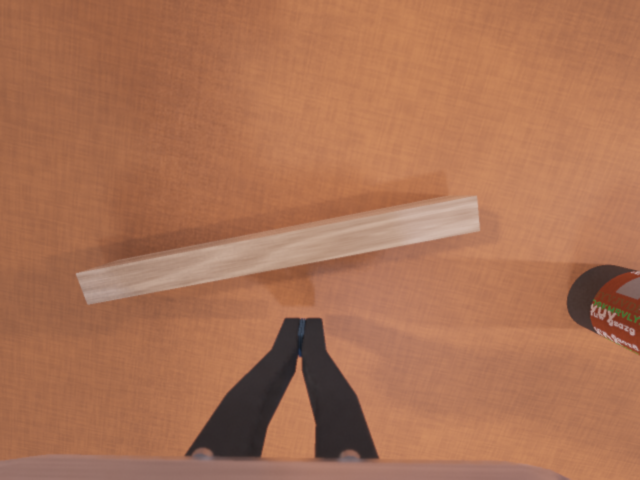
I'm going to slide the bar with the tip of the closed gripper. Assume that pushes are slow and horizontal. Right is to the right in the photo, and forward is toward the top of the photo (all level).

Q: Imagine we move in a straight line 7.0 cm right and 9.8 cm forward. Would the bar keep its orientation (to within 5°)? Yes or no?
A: No

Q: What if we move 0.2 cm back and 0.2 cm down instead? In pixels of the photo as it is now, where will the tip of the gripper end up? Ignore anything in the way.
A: (303, 329)
